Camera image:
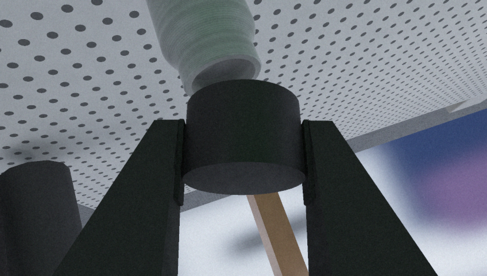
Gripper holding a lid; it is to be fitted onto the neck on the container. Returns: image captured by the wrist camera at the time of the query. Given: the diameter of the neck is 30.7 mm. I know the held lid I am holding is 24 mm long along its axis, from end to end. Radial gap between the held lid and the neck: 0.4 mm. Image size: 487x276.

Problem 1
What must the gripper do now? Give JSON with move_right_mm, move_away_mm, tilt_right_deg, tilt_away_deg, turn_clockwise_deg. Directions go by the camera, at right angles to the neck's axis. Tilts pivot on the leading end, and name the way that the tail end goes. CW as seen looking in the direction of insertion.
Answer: {"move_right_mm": -2.7, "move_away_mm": 10.6, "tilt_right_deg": 18, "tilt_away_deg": 6, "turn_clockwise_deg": 0}
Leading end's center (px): [243, 109]
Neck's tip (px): [224, 79]
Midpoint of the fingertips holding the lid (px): [243, 125]
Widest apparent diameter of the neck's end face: 78 px
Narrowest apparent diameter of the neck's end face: 39 px
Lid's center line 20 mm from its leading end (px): [244, 167]
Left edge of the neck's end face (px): [187, 93]
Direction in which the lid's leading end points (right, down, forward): [-0.01, -0.92, 0.39]
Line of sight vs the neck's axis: 61 degrees
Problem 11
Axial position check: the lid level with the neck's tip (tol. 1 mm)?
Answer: No
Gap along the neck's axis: 19 mm
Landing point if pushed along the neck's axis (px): [225, 62]
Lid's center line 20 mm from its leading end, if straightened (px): [264, 165]
